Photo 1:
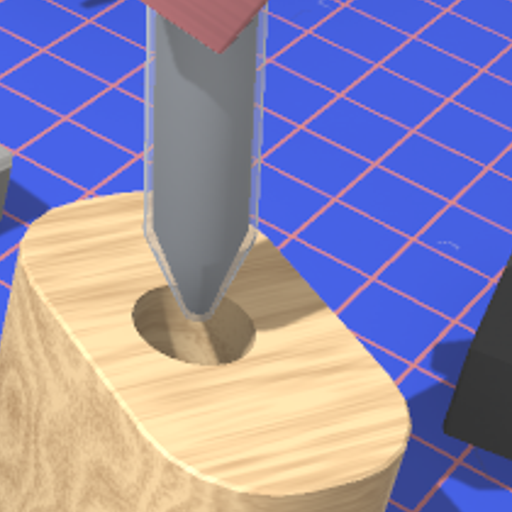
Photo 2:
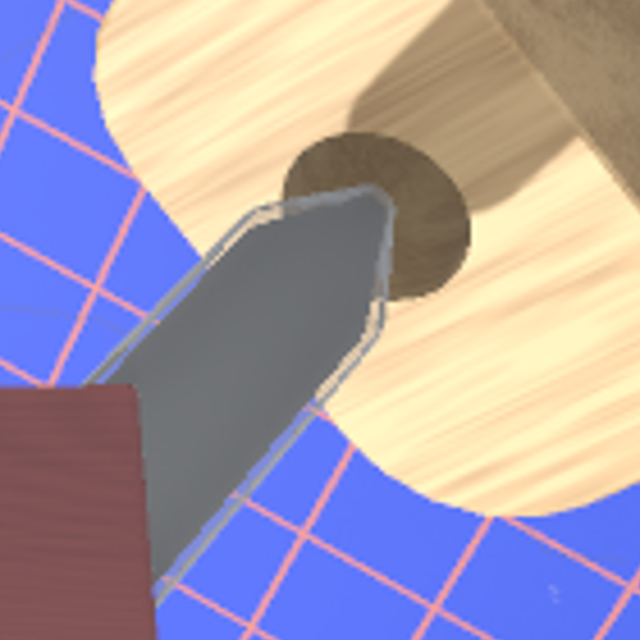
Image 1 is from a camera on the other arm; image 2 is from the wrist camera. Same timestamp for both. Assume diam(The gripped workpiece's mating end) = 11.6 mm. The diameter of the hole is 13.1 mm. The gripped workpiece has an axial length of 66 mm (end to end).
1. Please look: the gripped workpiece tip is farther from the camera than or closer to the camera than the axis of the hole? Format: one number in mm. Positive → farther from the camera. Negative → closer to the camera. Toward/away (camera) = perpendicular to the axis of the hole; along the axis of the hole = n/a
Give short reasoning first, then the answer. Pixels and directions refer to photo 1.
Photo 1: tip at (197, 313), hole at (194, 324)
Photo 2: tip at (375, 203), hole at (375, 217)
Let g be the gap along the axis, d the offset away from photo 1's camera, and s the offset to the right in photo 1
s ≈ 0.1 mm
In photo 1 it looks 1.1 mm out along the axis: 0.8 g + 0.6 d = 1.1
In photo 2 it looks -0.8 mm out along the axis: 0.59 g - 0.75 d - 0.29 s = -0.8
Solving: g = 0.4 mm, d = 1.3 mm
Answer: 1.3
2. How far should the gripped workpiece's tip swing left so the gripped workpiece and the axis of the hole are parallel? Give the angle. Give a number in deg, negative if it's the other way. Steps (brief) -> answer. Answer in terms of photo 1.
Tip at (197, 313)
30 mm back along its center line: (205, 63)
If it were straight, that would be at (260, 73)
The difference has a component of 55.4 px left
At about 10.29 px/mm, that's 55.4 / 10.29 = 5.4 mm
Its tail end leans asin(5.4 / 30) = 10° that way, so its tip points right
Answer: 10
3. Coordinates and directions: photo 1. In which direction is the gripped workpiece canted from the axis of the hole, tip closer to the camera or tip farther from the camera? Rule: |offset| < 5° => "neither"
neither
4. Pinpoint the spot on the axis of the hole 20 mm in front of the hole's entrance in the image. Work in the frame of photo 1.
(234, 167)
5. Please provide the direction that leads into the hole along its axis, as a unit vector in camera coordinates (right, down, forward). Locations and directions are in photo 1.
[-0.19, 0.83, 0.52]
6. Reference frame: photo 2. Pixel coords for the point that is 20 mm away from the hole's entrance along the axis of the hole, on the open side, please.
(289, 390)
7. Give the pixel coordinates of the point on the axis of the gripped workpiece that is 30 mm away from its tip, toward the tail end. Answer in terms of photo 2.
(153, 452)
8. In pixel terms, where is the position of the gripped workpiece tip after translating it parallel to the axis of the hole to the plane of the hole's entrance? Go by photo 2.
(376, 200)
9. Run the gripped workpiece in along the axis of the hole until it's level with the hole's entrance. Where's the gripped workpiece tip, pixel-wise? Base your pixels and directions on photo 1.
(197, 316)
